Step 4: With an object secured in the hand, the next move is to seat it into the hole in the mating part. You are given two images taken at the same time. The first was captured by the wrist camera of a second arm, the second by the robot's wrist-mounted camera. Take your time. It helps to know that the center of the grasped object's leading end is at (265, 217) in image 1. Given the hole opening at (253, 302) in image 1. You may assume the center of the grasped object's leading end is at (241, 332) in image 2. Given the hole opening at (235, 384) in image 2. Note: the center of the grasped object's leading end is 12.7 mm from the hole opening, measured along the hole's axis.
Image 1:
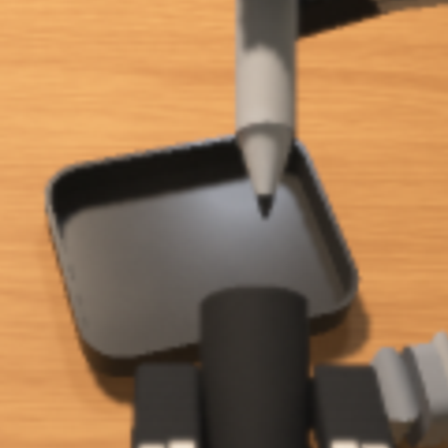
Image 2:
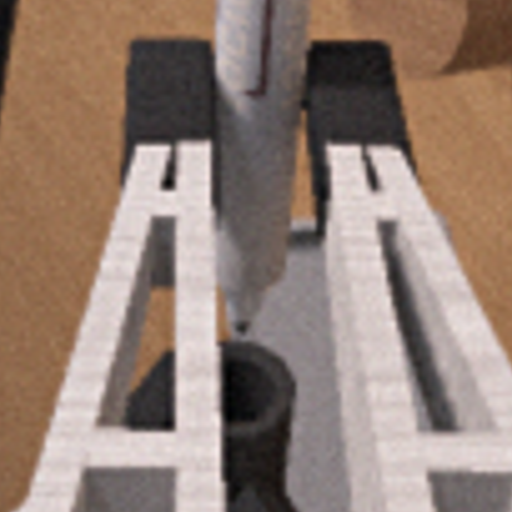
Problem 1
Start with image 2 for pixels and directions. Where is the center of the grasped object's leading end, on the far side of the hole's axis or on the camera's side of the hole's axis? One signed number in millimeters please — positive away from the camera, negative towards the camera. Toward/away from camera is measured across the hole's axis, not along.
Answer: -2

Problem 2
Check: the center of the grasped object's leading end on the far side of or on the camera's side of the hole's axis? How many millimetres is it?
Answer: 2 mm to the camera's side

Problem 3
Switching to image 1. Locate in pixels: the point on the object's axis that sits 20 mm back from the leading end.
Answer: (265, 93)

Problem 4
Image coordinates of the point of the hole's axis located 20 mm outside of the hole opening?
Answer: (251, 174)

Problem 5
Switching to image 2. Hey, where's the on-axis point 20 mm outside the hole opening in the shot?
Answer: (242, 279)

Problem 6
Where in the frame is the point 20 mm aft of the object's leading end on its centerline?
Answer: (249, 219)

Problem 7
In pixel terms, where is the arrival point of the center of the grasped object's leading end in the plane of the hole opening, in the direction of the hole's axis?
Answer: (237, 397)

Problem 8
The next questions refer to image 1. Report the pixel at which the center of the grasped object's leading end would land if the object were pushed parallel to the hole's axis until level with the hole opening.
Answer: (266, 301)
